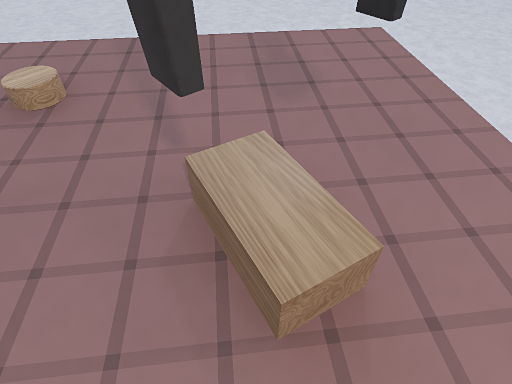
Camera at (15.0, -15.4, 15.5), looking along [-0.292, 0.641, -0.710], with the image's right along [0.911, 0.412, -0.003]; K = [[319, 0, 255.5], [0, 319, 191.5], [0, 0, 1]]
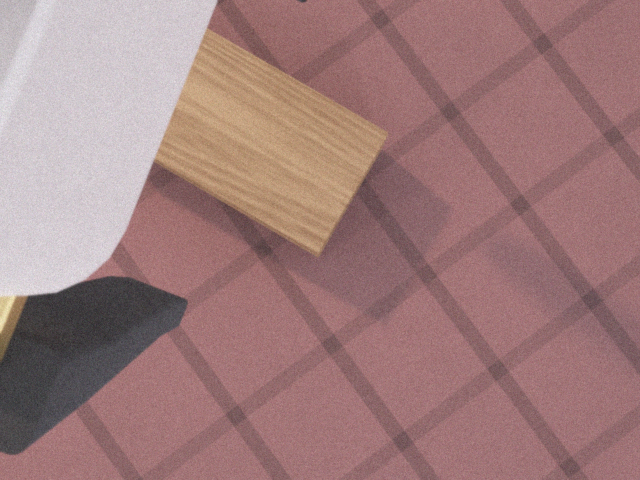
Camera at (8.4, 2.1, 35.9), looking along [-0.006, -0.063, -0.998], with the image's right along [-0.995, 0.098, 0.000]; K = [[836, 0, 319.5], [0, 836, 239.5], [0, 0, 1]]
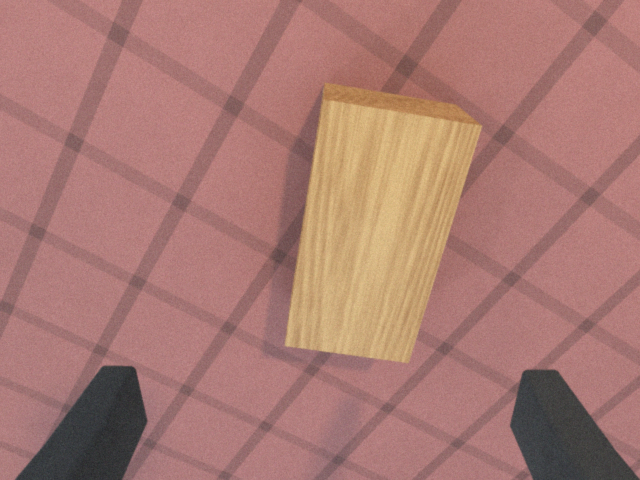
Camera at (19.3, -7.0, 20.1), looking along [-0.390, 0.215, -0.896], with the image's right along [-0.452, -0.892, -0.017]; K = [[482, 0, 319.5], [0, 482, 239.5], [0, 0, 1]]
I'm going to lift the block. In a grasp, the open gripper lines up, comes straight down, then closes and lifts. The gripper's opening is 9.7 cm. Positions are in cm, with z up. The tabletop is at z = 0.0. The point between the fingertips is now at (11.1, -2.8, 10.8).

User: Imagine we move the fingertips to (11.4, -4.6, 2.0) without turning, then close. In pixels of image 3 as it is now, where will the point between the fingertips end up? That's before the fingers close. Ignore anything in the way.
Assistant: (363, 222)

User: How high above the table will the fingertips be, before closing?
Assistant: 2.0 cm

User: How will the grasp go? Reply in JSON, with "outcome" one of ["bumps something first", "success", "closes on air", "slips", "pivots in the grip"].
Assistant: {"outcome": "success"}

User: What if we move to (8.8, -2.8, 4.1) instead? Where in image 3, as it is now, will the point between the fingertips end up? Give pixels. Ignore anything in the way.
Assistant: (353, 315)

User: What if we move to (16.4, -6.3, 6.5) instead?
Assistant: (354, 117)

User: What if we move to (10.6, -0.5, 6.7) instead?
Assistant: (275, 344)
